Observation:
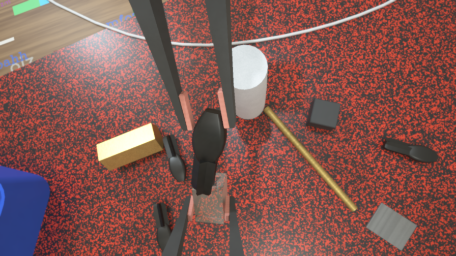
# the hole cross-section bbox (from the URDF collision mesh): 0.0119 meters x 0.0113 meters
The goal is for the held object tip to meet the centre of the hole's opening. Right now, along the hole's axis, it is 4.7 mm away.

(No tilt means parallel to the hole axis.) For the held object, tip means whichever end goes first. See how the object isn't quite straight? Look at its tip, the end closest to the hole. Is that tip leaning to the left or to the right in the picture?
Left
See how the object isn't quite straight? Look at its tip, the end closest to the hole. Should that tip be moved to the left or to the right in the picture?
Right
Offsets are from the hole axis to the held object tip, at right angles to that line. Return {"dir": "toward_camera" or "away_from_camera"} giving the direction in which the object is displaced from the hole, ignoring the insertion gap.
{"dir": "toward_camera"}
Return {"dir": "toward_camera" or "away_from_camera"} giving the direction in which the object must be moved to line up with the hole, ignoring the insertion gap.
{"dir": "away_from_camera"}
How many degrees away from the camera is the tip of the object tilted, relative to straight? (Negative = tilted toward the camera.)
2°
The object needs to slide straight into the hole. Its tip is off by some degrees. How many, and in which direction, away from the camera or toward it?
2 degrees, away from the camera.
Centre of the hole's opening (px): (209, 180)
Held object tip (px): (202, 190)
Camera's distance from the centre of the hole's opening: 14.9 cm
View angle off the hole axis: 49°
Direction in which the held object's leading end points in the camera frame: [-0.15, 0.84, 0.53]
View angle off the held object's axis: 46°
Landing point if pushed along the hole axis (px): (203, 197)
